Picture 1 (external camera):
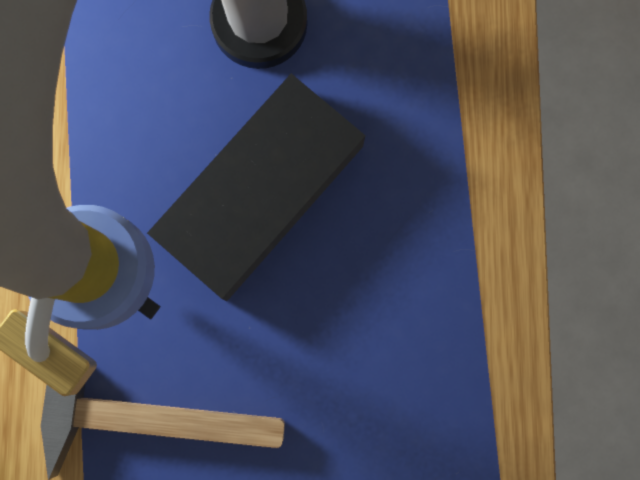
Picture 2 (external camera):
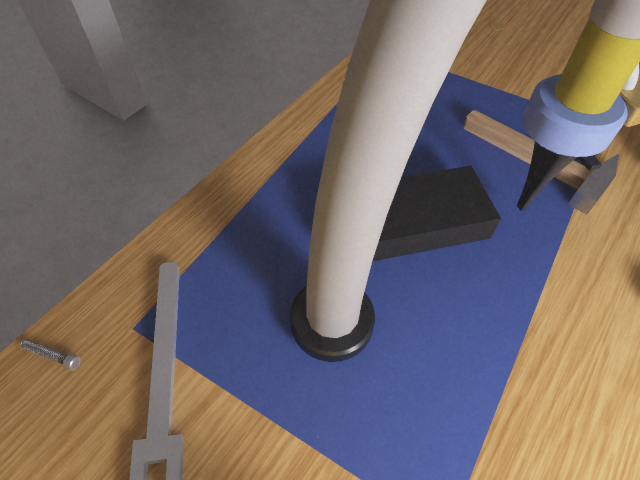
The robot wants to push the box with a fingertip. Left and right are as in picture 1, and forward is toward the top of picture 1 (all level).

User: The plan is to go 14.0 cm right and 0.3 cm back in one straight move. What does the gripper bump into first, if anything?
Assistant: The box
